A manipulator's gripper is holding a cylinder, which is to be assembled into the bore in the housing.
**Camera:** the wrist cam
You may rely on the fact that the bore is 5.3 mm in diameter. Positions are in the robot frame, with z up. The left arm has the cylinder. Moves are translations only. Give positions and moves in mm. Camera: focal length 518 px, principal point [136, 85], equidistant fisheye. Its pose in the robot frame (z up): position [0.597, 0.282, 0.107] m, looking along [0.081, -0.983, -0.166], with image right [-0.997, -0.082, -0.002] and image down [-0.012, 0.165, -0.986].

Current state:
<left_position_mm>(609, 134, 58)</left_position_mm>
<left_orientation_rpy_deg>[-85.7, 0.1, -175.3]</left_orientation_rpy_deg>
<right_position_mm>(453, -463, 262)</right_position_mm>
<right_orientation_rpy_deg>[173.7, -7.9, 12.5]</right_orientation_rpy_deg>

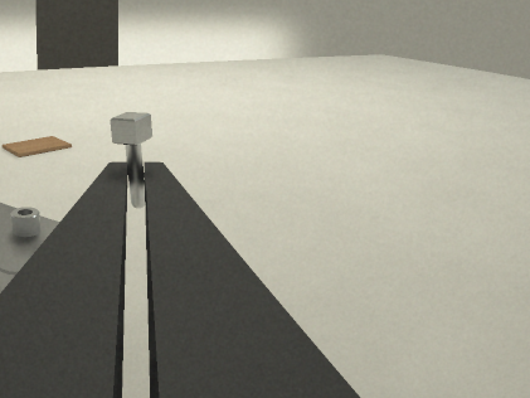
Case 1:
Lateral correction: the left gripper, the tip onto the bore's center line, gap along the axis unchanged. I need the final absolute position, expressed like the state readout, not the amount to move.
(649, 119, 58)
